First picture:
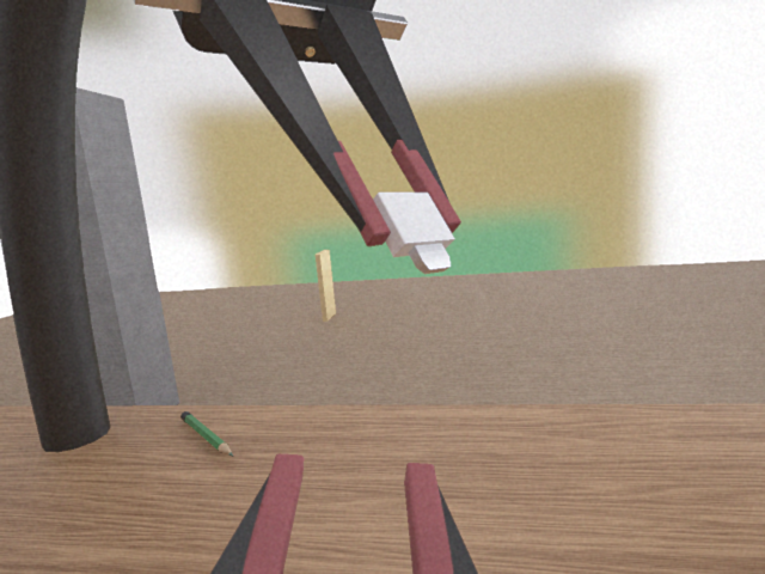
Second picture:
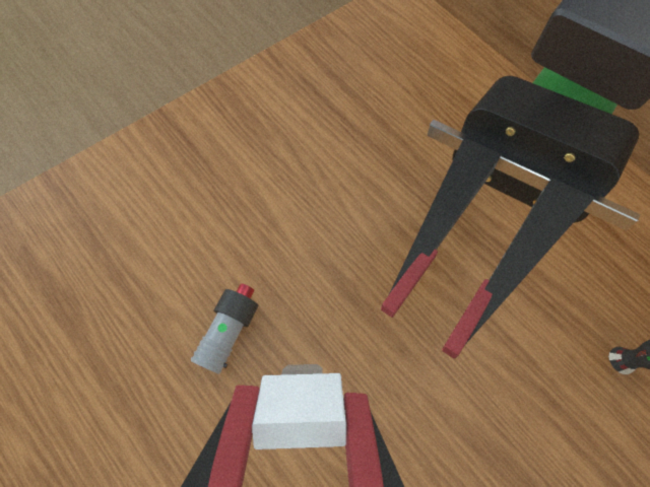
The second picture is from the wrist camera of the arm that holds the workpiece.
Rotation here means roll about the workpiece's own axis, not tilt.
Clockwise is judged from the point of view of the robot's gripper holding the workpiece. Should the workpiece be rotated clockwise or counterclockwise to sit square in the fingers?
clockwise

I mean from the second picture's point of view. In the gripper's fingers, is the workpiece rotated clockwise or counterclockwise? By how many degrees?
counterclockwise, 6.7 degrees

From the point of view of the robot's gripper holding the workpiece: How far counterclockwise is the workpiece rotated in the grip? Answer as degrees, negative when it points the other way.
+6.7

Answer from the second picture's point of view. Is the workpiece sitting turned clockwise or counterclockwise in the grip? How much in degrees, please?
counterclockwise, 6.7 degrees
